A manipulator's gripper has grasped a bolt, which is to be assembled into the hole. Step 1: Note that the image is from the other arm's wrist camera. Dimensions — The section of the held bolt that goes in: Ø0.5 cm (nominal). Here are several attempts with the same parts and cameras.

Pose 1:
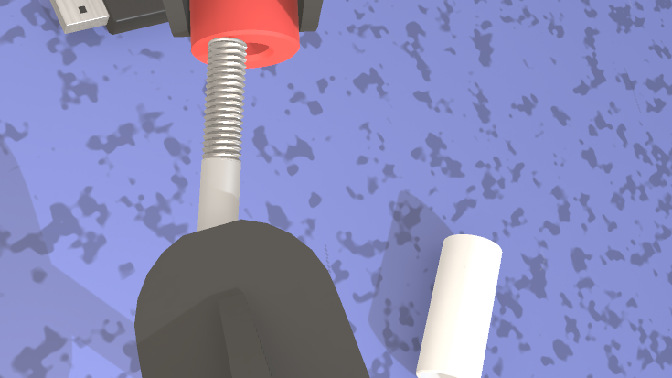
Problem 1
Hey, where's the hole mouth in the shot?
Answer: [245, 52]
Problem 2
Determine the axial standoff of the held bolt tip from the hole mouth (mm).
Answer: 0 mm

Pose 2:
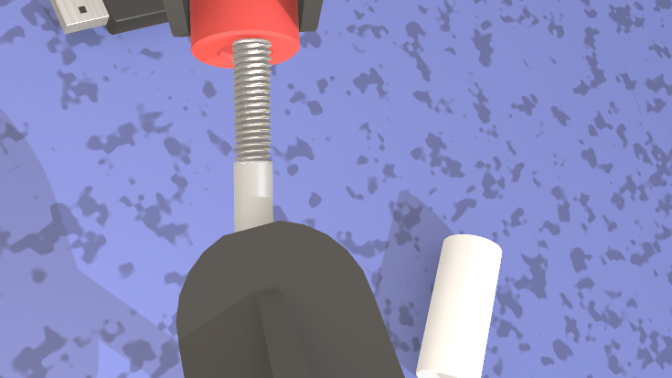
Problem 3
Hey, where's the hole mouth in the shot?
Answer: [245, 52]
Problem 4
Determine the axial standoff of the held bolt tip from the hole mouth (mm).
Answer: 0 mm

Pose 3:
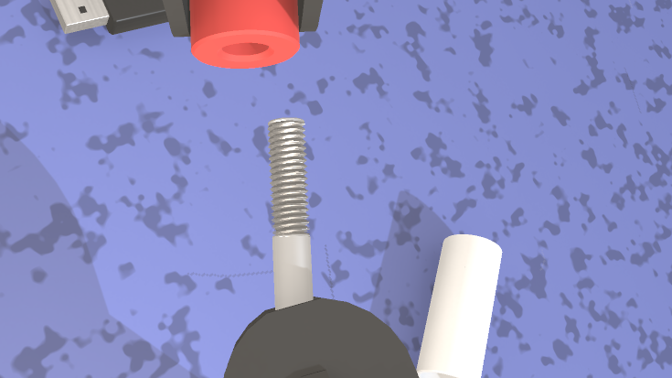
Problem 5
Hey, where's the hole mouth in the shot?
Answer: [245, 52]
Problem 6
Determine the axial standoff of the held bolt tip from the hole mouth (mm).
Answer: 9 mm

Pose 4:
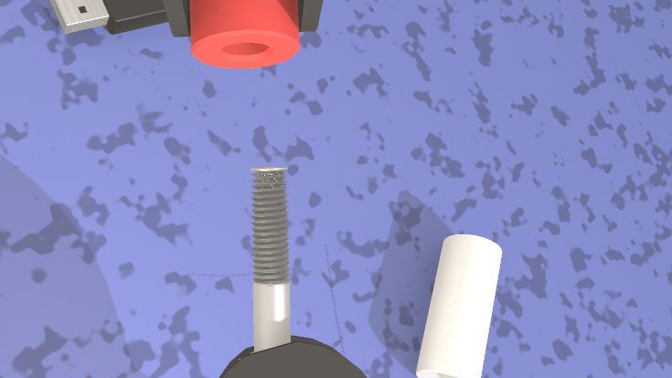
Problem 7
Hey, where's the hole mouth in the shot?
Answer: [245, 52]
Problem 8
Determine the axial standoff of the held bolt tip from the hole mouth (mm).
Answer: 15 mm
